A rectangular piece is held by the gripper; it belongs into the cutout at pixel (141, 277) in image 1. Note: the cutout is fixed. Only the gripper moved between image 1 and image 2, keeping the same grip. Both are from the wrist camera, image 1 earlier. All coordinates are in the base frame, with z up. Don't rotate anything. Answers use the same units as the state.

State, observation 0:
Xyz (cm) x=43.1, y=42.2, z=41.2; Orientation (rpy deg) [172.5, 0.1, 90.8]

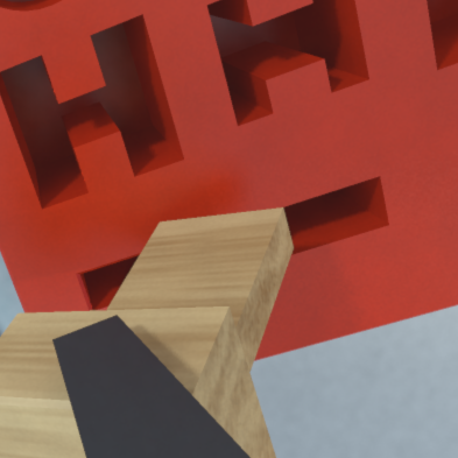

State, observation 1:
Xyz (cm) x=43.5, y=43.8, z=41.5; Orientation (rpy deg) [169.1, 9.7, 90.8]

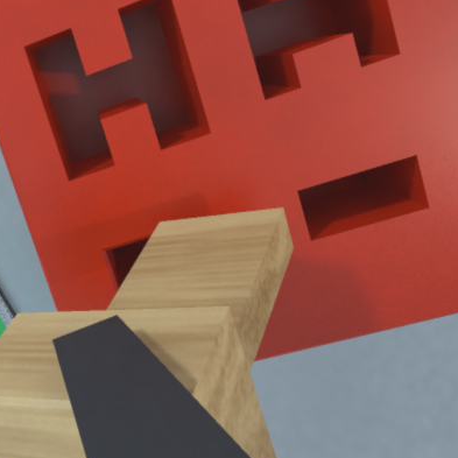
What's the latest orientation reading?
[169.1, 9.7, 90.8]
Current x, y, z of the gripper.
x=43.5, y=43.8, z=41.5
